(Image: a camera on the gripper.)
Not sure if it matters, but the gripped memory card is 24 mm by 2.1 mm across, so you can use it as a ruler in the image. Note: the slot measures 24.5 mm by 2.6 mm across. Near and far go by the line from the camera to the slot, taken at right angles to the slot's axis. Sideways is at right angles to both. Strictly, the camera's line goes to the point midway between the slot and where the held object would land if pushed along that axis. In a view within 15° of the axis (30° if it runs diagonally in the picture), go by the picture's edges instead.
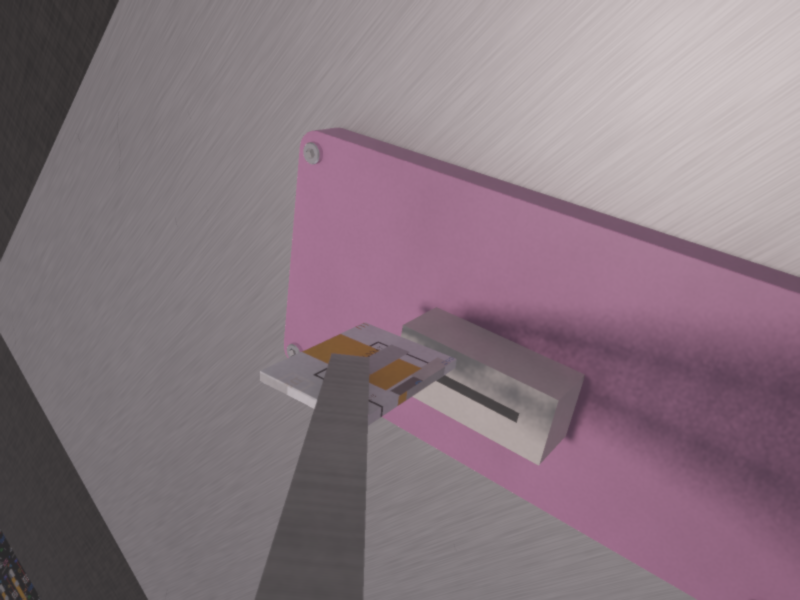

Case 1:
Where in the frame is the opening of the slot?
(468, 392)
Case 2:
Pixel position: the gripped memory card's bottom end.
(408, 343)
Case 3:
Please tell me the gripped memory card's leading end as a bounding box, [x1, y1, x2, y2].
[364, 321, 457, 367]
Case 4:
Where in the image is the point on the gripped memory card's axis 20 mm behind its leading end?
(349, 376)
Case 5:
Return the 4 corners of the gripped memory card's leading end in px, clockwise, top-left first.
(365, 321), (457, 358), (455, 367), (364, 330)
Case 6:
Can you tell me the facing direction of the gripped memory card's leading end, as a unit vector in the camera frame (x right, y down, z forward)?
[0.58, -0.26, 0.77]
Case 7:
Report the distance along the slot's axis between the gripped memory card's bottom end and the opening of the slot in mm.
5.1 mm
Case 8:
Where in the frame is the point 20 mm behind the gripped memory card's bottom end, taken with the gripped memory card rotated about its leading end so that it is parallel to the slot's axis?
(348, 378)
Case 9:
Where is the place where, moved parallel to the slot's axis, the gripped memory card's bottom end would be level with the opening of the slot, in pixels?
(422, 336)
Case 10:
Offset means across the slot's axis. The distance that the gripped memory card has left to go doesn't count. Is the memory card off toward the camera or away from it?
away
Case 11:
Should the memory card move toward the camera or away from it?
toward
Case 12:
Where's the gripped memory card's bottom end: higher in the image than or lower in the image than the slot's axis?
Higher
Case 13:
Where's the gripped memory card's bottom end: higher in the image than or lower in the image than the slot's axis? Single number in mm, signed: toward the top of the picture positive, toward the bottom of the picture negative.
15.6
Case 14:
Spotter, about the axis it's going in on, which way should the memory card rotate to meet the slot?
Clockwise
